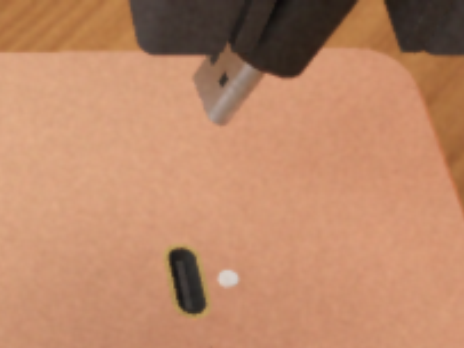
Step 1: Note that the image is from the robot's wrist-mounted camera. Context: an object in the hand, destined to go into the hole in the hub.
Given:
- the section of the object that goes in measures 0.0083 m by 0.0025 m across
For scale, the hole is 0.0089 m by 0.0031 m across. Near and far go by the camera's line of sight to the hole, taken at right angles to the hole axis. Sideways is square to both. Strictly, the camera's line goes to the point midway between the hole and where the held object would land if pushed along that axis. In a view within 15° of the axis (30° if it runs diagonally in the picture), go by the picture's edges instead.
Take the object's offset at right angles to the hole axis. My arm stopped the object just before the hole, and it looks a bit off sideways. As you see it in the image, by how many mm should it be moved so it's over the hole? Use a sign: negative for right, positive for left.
-5.7 mm
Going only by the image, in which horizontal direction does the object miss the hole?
Leftward
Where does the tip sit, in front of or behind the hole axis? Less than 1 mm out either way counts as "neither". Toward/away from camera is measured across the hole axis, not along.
behind
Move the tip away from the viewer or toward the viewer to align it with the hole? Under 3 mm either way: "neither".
toward
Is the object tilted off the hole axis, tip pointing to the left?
yes
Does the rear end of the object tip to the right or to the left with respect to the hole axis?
right
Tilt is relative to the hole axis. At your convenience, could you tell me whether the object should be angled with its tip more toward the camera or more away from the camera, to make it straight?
Away
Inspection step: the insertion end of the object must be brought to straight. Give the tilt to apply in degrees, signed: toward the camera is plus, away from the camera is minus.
-17°
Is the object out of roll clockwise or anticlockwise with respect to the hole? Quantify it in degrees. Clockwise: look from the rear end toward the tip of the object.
clockwise, 1 deg
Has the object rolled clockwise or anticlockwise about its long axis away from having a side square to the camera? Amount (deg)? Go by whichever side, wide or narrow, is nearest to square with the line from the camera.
anticlockwise, 33 deg
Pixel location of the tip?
[208, 102]
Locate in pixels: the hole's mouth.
[186, 280]
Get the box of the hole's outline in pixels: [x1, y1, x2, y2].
[167, 248, 206, 314]
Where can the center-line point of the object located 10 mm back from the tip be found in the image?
[275, 9]
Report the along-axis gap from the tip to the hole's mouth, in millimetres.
13.6 mm
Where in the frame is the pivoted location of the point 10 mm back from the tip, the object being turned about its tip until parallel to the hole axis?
[246, 15]
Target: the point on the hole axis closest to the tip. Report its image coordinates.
[233, 189]
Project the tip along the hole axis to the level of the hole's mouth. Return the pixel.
[166, 198]
